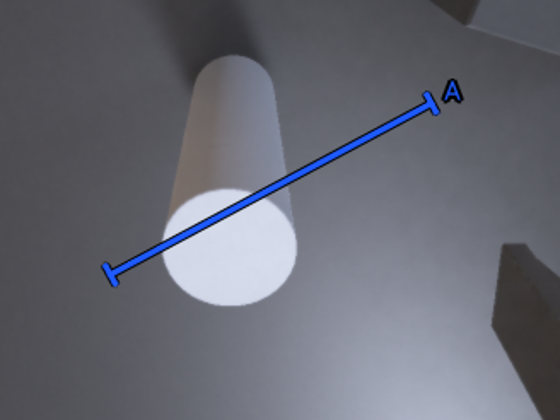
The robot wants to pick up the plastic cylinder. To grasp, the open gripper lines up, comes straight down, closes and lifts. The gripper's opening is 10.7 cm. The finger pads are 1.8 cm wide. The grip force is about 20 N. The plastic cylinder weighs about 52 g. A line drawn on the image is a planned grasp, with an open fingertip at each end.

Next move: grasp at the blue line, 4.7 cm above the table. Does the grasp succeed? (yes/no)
yes
